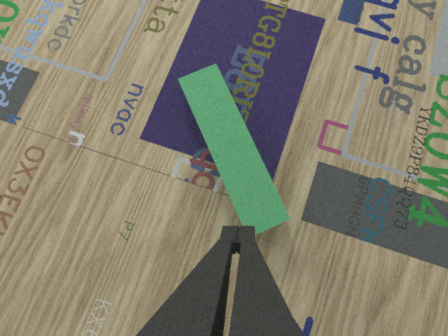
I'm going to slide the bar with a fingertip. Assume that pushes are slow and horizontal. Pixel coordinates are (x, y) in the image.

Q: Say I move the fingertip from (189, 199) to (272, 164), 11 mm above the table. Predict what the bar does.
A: It slides, and turns counterclockwise by about 35° (seen from above).
